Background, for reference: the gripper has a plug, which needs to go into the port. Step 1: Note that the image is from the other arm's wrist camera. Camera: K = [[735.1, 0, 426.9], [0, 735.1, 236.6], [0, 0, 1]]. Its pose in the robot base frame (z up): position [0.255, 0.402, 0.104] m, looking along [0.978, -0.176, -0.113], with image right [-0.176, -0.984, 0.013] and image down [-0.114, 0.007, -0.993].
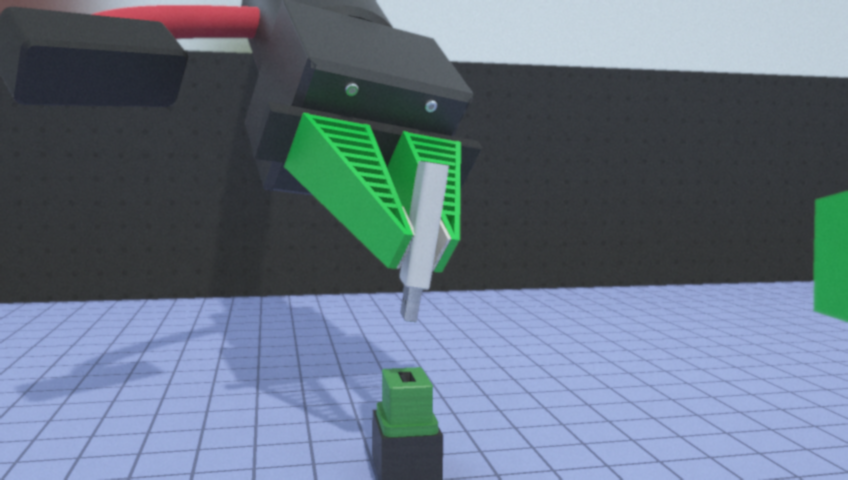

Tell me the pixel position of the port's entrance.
[406, 376]
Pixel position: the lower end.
[408, 317]
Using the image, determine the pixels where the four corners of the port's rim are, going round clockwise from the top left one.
[397, 371], [410, 371], [416, 381], [402, 382]
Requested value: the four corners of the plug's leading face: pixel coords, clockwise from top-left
[399, 313], [412, 314], [417, 322], [404, 321]
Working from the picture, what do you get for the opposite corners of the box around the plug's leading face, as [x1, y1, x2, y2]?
[399, 313, 417, 322]
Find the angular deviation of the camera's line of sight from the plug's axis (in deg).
78.0 degrees
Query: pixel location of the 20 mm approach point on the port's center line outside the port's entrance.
[407, 320]
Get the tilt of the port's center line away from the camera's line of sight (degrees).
72.7 degrees
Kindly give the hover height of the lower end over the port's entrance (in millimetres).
21.3 mm
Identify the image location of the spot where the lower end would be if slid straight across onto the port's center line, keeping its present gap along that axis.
[407, 316]
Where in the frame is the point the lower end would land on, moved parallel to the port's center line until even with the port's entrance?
[407, 378]
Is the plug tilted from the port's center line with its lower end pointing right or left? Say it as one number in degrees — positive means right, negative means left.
-8.5
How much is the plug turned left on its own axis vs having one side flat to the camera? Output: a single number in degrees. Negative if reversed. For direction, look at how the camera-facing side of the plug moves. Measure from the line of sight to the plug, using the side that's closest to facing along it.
-9.9
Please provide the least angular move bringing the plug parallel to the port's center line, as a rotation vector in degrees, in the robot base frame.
[-8, 1, 0]
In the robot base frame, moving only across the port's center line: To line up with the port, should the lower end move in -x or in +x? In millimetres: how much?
+x, 1.7 mm
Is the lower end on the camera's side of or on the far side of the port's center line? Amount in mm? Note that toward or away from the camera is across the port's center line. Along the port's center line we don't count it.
Camera's side, 1.7 mm
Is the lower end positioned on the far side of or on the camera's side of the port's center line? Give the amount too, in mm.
Camera's side, 1.7 mm
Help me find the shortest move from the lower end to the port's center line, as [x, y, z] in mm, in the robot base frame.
[1.7, 0.0, 0.0]
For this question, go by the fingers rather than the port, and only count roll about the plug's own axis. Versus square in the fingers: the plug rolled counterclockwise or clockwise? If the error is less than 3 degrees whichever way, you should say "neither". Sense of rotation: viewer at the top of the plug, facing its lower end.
Clockwise
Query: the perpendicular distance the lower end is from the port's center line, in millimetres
1.7 mm
